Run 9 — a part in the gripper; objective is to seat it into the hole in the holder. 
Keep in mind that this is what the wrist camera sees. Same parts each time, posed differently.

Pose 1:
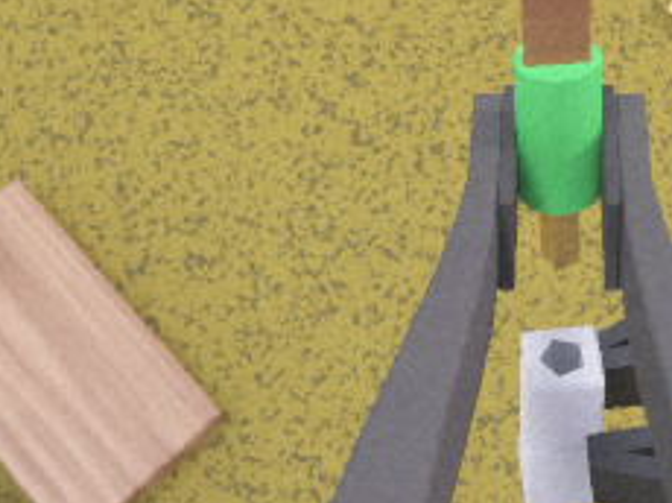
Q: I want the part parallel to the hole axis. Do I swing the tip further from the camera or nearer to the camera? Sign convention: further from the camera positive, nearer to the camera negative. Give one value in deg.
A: 1.1
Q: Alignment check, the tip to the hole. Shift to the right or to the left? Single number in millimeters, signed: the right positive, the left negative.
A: 0.6
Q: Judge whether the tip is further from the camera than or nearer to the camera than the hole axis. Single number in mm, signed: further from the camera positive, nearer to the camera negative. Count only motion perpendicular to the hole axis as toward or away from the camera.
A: 3.9
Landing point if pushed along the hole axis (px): (558, 328)

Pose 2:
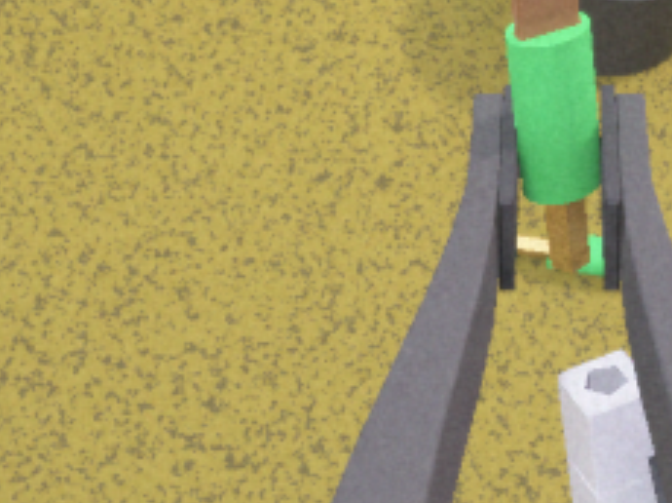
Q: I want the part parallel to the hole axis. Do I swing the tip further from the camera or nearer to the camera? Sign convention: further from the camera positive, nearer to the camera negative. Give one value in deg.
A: -2.0
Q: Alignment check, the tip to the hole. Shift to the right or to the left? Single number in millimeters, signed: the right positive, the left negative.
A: 2.4
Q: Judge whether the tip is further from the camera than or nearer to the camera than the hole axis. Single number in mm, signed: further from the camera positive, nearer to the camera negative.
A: -0.1
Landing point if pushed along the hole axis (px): (584, 382)

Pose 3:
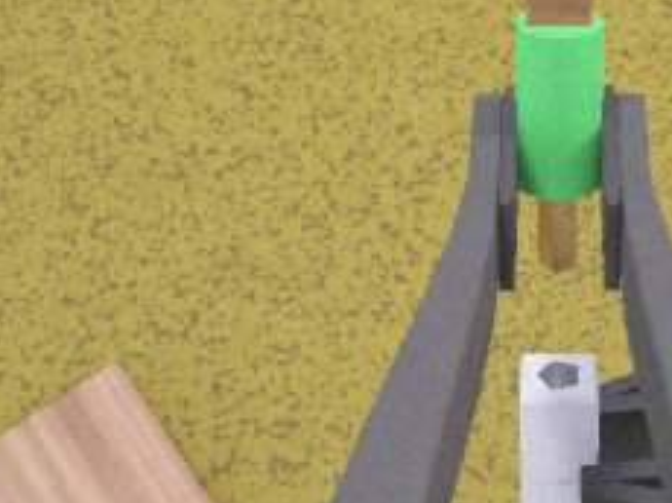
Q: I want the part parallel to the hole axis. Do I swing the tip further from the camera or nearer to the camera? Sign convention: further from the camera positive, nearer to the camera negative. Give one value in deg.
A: 0.0
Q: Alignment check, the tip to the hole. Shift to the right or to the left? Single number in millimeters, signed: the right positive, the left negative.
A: 0.0
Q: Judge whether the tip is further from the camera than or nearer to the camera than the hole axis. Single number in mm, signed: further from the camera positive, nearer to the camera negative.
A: 0.0
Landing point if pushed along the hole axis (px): (559, 375)
